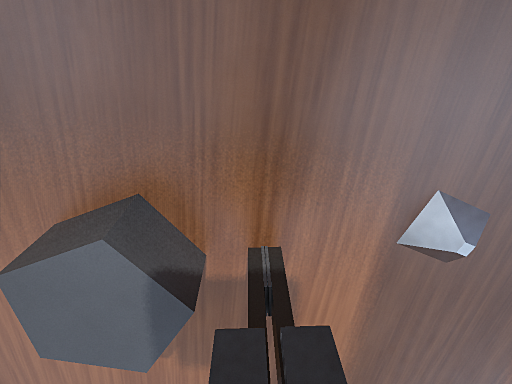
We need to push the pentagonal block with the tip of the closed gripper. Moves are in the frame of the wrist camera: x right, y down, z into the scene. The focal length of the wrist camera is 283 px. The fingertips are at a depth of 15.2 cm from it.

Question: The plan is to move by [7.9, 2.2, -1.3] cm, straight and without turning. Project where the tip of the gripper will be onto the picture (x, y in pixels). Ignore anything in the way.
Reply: [426, 311]

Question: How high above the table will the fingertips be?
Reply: 3.0 cm

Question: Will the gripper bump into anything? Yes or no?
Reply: No
